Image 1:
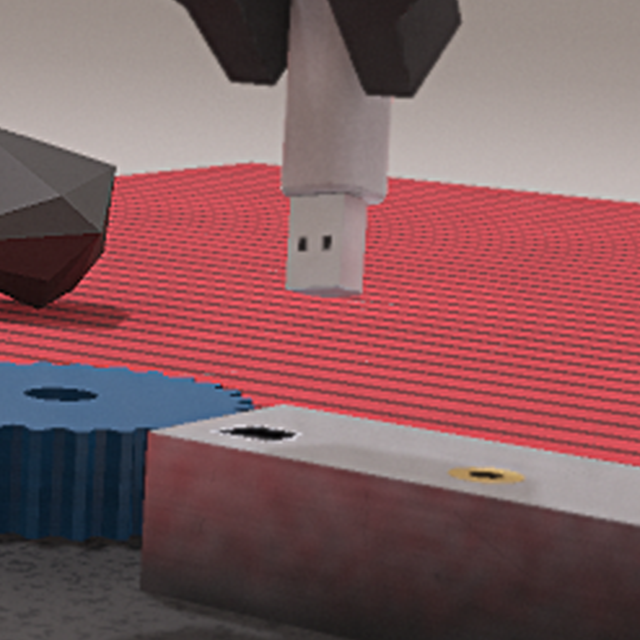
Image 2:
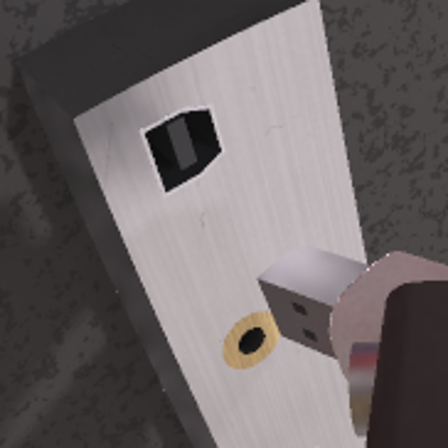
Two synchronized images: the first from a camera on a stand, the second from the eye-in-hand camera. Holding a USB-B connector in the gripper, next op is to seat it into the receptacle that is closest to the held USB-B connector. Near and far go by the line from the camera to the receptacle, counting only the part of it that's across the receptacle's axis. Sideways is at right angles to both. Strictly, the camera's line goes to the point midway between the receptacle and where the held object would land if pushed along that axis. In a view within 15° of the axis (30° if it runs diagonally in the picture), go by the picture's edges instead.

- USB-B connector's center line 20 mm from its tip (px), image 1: (336, 134)
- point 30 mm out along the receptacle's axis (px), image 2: (336, 275)
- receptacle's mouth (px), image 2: (185, 146)
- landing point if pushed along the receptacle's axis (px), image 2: (203, 205)
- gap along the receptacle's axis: 19 mm
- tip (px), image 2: (291, 285)
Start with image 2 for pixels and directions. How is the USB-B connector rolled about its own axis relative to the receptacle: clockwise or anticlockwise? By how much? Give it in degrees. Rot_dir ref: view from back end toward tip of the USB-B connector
0°
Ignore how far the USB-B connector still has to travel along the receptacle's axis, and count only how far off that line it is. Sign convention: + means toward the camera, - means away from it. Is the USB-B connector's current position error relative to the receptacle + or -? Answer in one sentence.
The error is -.
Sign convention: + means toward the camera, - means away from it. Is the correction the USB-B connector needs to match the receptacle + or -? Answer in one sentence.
The correction is +.
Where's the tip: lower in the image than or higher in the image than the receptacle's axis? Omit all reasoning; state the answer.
lower
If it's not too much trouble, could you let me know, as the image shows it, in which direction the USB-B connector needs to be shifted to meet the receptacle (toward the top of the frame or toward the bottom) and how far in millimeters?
Toward the top of the frame, 4 mm
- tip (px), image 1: (327, 293)
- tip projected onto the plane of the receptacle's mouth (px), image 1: (317, 444)
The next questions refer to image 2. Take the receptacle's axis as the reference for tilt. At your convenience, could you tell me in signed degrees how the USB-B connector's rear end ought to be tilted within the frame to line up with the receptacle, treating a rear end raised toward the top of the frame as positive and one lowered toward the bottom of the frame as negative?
-16°
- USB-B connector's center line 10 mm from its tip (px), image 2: (360, 311)
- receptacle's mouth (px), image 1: (260, 433)
